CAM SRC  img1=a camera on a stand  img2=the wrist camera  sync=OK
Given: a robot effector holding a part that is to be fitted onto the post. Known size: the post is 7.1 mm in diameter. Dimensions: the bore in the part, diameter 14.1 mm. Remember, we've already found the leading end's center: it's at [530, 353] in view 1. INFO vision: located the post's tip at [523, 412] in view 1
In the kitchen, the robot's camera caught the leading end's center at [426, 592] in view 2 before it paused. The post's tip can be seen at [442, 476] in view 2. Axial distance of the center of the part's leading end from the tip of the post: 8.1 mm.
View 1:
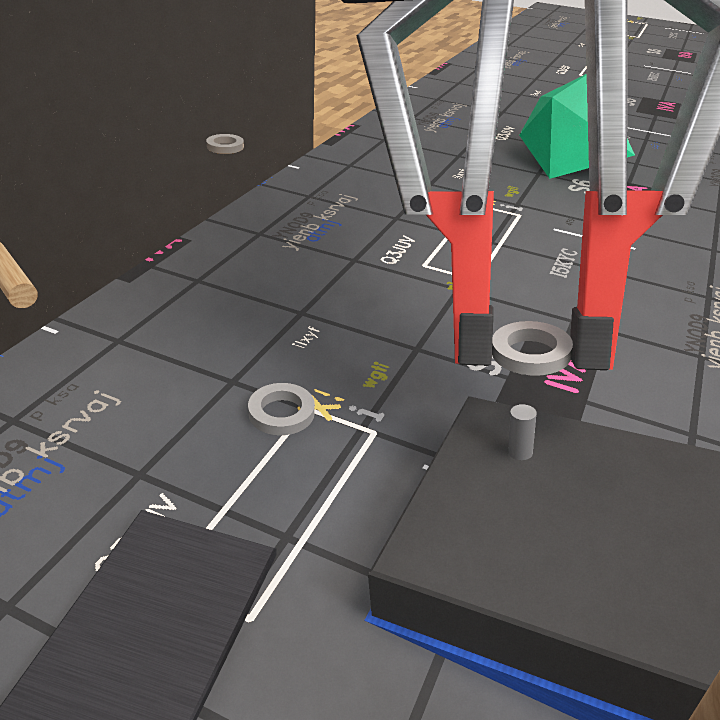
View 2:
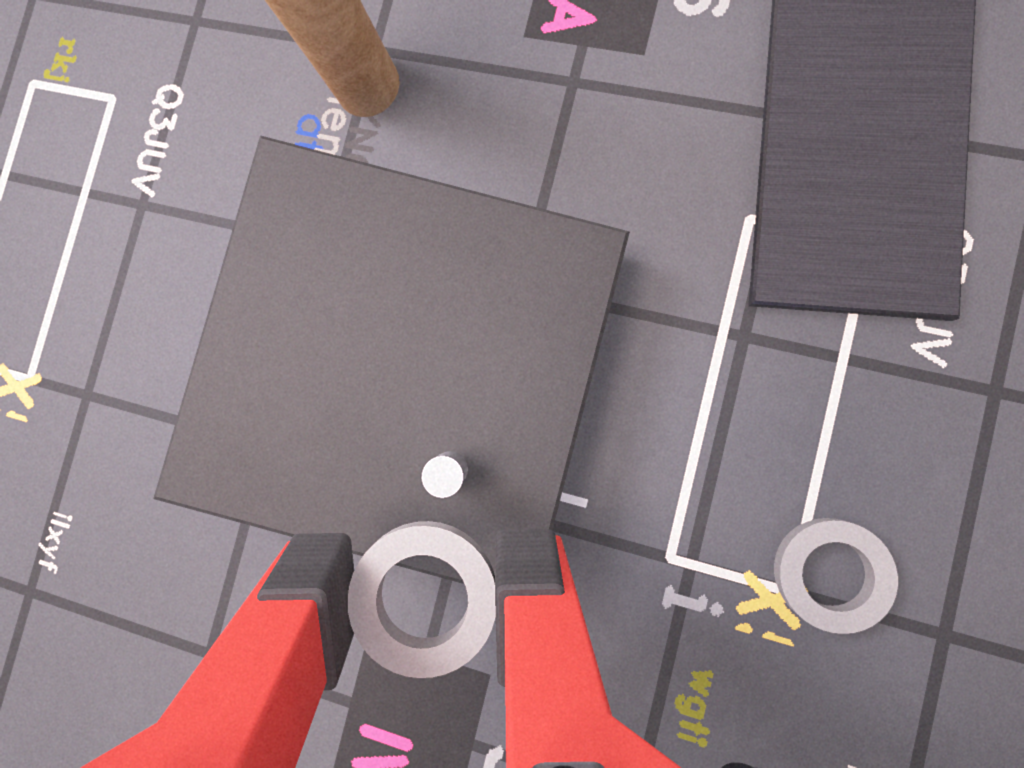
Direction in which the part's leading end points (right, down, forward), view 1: [0.06, 0.83, 0.55]
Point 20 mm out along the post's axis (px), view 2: [427, 491]
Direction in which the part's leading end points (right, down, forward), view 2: [0.01, 0.05, 1.00]
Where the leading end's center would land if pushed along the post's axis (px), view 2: [432, 578]
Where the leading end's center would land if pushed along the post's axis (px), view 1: [529, 376]
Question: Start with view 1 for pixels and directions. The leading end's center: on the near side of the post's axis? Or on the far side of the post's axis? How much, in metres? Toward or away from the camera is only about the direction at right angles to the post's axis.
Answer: 0.0177 m to the far side
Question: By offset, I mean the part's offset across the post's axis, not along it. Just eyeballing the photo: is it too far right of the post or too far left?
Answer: It's too far right.
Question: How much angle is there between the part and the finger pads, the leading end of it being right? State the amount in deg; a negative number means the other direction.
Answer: -0.2
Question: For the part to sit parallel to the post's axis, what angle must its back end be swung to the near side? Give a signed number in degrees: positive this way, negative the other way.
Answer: 0.2
